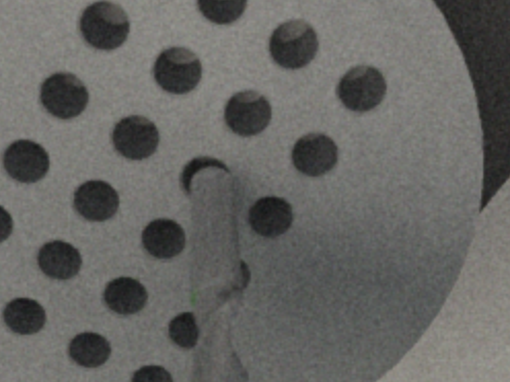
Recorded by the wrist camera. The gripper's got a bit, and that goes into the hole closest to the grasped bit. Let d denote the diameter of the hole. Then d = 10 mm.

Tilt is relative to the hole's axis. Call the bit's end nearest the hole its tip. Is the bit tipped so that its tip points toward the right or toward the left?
Its tip points toward the left.
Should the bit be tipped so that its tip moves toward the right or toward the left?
Its tip should move toward the right.
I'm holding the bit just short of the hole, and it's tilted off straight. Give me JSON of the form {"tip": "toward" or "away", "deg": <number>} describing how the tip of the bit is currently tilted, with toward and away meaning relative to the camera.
{"tip": "toward", "deg": 7}
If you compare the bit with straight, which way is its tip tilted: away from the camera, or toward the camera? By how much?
Toward the camera, 7 degrees
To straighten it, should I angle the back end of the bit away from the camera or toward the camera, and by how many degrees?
Toward the camera, 7 degrees
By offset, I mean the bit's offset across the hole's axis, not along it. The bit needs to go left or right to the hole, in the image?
Left
